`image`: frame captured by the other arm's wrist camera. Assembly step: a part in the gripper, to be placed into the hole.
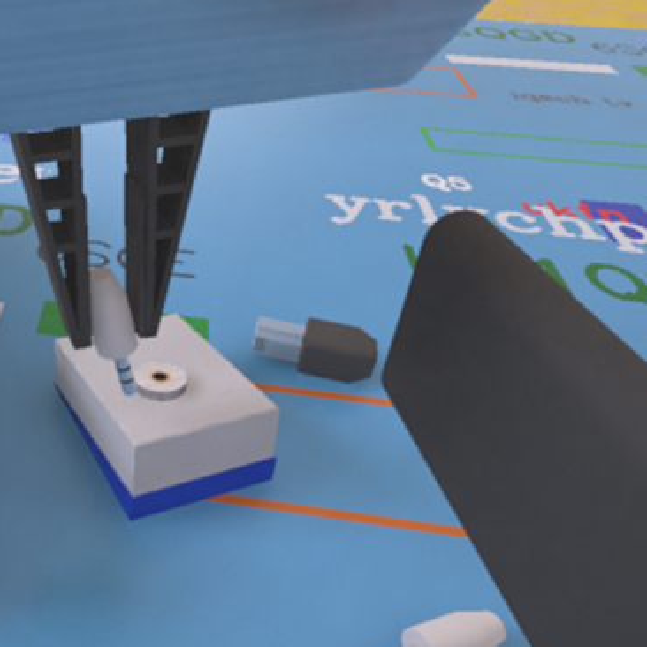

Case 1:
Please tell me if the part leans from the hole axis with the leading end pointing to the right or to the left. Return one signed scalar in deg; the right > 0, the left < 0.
14
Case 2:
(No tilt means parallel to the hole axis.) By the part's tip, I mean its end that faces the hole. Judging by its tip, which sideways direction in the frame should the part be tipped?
Left
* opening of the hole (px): [160, 376]
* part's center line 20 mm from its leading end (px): [111, 326]
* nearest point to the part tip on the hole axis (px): [161, 354]
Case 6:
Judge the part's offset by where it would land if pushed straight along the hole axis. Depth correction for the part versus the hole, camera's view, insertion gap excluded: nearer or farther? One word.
farther
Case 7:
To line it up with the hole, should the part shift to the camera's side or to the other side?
the other side
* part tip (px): [130, 392]
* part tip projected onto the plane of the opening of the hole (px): [129, 415]
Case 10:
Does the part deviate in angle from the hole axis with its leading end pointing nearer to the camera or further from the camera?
further
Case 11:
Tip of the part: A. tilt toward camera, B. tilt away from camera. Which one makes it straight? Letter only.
A
